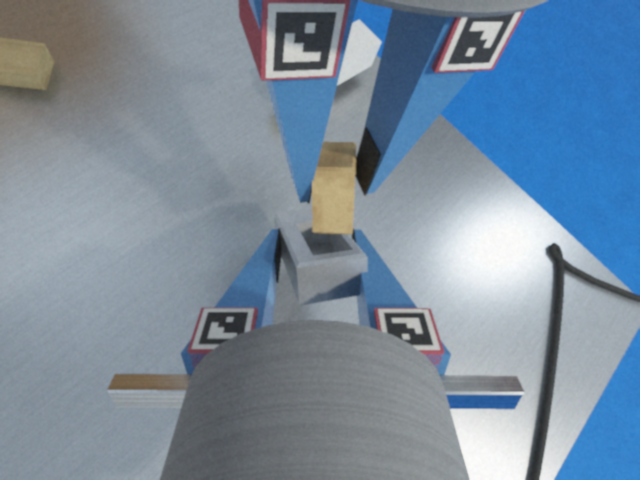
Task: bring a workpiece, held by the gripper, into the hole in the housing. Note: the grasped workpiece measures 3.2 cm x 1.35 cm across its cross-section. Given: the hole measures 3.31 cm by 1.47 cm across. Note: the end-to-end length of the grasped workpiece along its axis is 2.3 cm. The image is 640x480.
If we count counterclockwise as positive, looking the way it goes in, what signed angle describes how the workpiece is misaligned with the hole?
-19°
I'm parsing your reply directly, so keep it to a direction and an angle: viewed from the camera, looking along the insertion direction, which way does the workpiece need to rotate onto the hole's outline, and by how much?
counterclockwise 19°
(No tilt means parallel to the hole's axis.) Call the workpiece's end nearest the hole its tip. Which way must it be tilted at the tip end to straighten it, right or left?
right
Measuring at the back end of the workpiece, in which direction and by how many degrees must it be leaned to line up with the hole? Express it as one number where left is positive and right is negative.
+3°
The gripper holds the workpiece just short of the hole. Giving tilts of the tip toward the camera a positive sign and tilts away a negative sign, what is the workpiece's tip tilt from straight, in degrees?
-5°
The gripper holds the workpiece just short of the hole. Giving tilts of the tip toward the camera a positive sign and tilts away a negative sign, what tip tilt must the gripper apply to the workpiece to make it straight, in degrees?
+5°
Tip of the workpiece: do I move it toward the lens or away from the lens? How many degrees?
Toward the lens, 5°
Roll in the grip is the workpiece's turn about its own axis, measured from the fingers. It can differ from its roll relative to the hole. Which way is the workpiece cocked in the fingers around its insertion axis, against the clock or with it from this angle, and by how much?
With the clock, 24°
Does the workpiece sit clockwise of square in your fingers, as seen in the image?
Yes
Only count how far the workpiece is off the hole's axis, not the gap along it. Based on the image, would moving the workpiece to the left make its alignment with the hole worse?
No
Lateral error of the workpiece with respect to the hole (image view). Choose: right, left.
Right
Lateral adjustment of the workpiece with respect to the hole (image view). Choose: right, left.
Left
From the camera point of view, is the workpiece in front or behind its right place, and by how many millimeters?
In front, 3.0 mm
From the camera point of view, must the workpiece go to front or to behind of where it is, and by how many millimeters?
To behind, 3.0 mm
